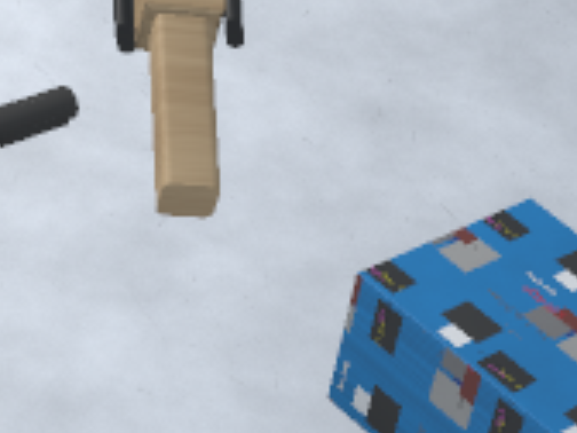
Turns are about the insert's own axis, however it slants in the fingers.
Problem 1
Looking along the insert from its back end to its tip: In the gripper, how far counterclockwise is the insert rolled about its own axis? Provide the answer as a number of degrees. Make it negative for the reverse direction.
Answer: 14
